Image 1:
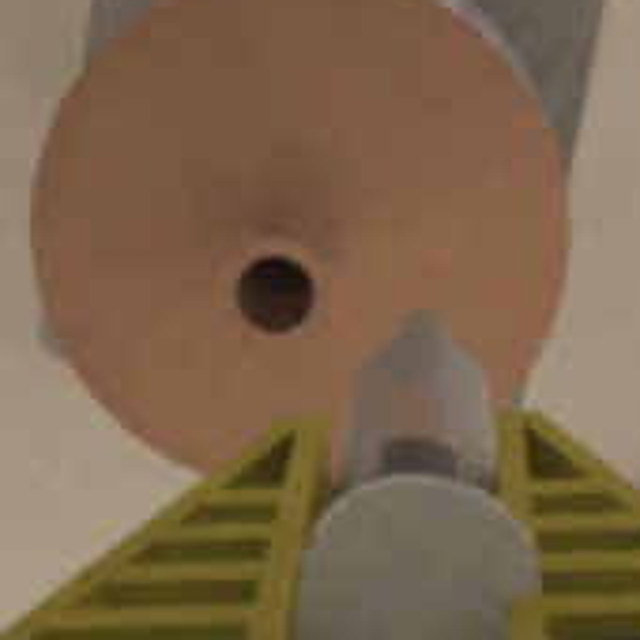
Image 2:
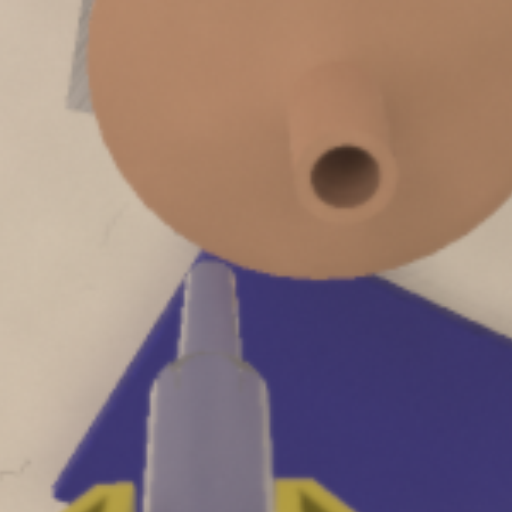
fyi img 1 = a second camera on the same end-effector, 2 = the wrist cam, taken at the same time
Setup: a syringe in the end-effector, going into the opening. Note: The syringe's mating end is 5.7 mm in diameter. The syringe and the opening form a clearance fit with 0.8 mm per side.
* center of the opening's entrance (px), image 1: [275, 294]
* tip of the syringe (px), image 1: [423, 334]
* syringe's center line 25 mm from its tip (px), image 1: [418, 417]
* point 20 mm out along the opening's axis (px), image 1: [253, 345]
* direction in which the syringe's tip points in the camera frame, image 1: [0.00, -0.19, 0.98]
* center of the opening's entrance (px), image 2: [345, 177]
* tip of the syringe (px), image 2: [210, 281]
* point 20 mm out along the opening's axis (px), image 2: [359, 270]
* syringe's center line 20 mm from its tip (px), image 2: [209, 399]
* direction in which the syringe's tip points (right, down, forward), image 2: [-0.01, -0.53, 0.85]
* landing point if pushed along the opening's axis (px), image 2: [211, 186]
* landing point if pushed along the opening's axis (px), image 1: [427, 284]

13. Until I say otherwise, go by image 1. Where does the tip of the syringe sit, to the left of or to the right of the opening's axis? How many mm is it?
right, 14 mm

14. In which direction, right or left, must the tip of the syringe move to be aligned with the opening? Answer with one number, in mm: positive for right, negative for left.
-14

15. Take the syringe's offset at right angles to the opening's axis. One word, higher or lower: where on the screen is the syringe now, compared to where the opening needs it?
higher

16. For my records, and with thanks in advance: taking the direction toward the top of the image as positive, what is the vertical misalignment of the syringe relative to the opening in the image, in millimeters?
+1 mm
